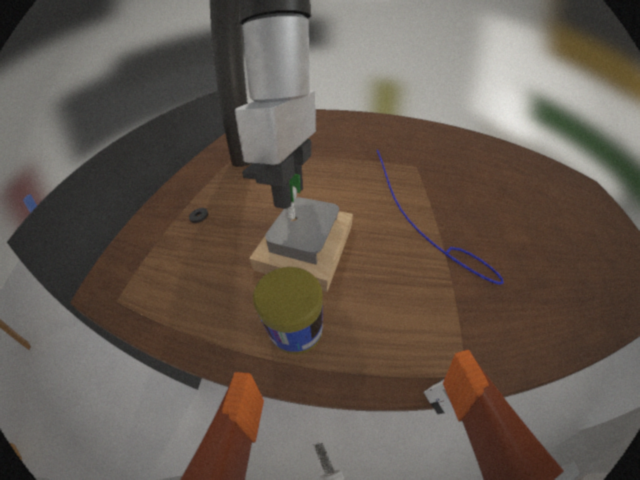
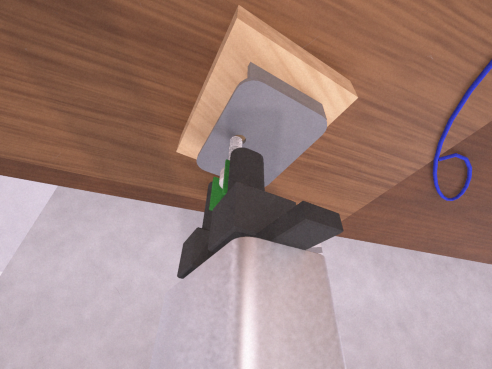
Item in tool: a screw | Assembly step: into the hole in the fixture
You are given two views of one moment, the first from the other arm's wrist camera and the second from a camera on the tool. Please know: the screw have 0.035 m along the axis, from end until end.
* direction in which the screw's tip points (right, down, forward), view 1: [0.01, 0.71, 0.70]
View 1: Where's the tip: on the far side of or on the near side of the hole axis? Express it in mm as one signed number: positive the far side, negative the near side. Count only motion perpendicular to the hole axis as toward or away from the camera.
0.6
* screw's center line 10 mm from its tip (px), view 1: (290, 209)
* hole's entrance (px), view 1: (293, 218)
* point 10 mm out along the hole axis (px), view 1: (292, 211)
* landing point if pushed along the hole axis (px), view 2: (236, 138)
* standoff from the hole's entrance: 1.7 mm
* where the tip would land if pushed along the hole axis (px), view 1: (291, 218)
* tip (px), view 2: (236, 140)
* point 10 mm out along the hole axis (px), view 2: (238, 150)
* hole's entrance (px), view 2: (239, 139)
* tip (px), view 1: (291, 217)
